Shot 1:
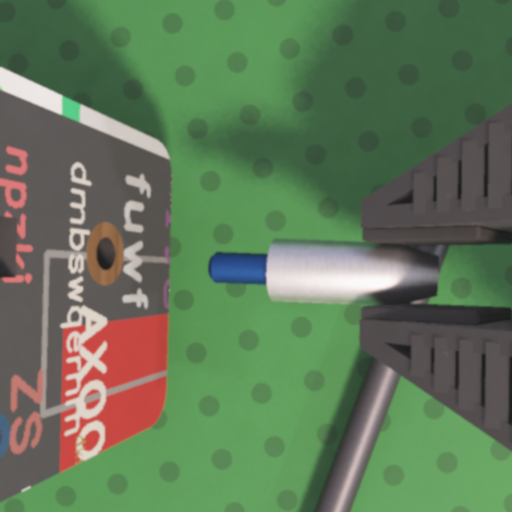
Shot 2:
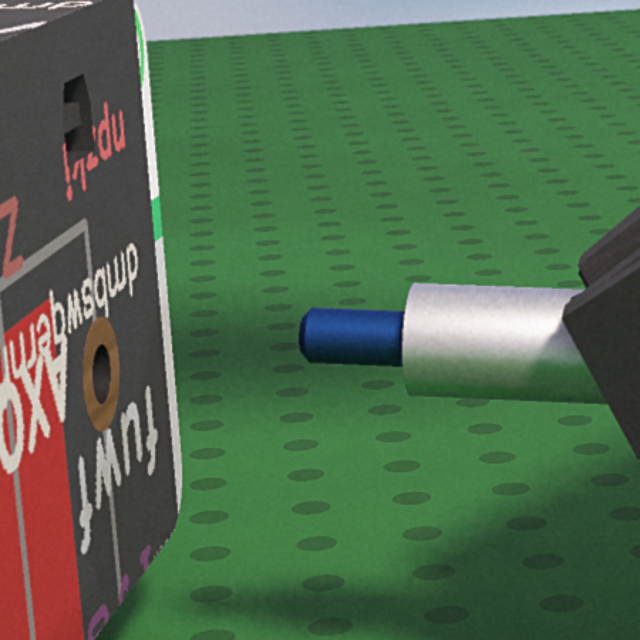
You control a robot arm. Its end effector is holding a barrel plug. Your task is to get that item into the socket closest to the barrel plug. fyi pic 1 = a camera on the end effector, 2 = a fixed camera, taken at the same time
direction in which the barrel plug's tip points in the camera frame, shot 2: [-0.99, -0.03, 0.13]
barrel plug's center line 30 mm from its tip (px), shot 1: (383, 273)
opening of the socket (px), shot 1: (105, 253)
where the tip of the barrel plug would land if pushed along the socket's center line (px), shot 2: (91, 337)
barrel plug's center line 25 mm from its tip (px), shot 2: (554, 345)
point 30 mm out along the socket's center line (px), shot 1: (267, 257)
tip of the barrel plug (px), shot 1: (212, 267)
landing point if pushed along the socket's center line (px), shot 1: (90, 264)
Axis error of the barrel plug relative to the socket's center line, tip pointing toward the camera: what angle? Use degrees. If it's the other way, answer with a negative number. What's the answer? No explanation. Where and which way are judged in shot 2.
0
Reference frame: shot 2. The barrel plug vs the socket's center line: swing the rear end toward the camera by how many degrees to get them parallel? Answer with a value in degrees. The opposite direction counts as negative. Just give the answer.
0
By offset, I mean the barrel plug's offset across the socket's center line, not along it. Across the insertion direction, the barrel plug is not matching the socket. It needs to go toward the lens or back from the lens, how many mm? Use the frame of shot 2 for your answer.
Back from the lens, 3 mm.
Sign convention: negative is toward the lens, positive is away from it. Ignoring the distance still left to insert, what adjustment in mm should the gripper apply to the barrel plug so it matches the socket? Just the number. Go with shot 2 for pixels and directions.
3
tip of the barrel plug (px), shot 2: (303, 334)
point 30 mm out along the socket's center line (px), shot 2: (392, 371)
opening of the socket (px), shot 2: (101, 374)
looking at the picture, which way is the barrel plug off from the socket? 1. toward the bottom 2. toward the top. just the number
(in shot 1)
1
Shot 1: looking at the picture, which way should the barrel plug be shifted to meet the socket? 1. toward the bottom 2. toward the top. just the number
2
